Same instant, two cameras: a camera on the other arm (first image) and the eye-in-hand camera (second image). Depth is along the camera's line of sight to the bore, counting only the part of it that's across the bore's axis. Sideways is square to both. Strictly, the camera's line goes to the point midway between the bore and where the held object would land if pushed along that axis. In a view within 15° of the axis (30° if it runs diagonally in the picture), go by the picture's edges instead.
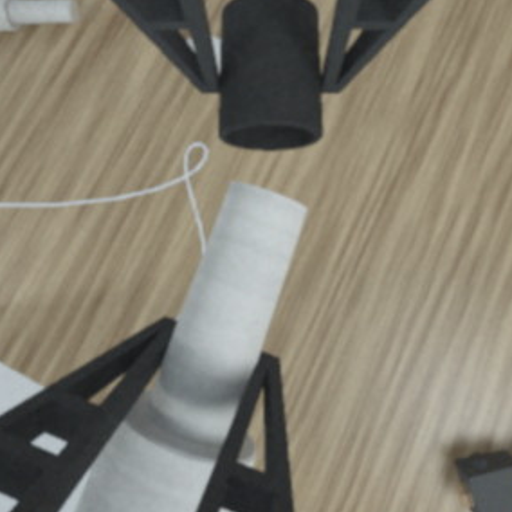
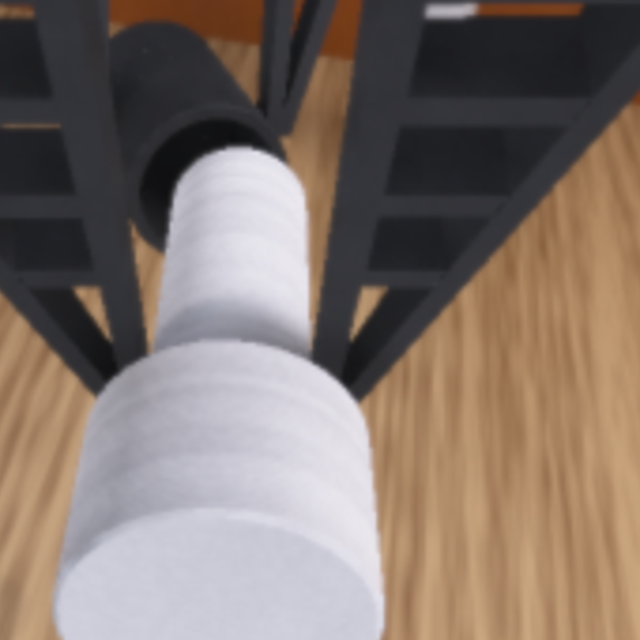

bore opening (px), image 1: [270, 138]
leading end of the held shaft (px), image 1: [268, 196]
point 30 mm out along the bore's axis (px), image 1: [271, 274]
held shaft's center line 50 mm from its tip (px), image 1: [180, 445]
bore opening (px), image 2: [209, 188]
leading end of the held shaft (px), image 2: [239, 210]
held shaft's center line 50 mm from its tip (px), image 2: [225, 480]
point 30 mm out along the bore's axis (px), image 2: [281, 303]
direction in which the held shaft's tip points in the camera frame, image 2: [0.04, -0.71, 0.70]
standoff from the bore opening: 14 mm
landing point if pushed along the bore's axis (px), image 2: [207, 162]
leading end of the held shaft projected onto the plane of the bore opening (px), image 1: [268, 133]

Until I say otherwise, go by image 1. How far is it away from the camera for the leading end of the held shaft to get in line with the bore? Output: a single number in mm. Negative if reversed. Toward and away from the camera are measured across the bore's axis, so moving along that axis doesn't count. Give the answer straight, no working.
4

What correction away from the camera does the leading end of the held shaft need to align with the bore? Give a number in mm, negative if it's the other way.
4

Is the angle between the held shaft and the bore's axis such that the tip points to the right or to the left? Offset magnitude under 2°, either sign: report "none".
right

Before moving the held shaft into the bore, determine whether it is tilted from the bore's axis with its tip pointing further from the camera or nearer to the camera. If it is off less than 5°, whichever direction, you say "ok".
ok

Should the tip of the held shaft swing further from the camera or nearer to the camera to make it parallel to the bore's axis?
further

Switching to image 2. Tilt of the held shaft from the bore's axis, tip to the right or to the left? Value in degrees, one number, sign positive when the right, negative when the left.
18

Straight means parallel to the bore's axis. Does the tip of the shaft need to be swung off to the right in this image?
No.

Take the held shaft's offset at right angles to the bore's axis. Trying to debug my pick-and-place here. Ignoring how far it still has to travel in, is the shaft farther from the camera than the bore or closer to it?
Closer
